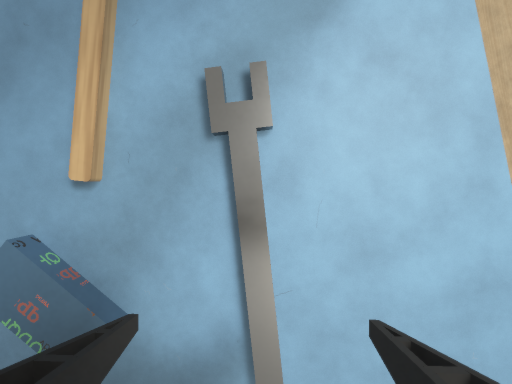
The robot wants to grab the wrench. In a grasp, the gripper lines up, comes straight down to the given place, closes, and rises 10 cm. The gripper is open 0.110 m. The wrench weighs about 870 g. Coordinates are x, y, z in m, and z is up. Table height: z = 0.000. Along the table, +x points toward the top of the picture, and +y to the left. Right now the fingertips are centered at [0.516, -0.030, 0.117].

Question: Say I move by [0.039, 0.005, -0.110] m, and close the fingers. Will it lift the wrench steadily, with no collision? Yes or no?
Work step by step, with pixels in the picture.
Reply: Open fingertips: [190, 215] and [314, 217]
Their height above the table: 0.006 m
Way in: clear.
The fingers overlap it by 0.008 m from their tips.
Width at the pads: 0.024 m
Once gripped, the pads press on it about 5° from head-on.
Weight: about 870 g
Center of mass: [251, 216], 0.001 m horizontally from the middle of where it's gripped
The pads can hold that.
Answer: Yes
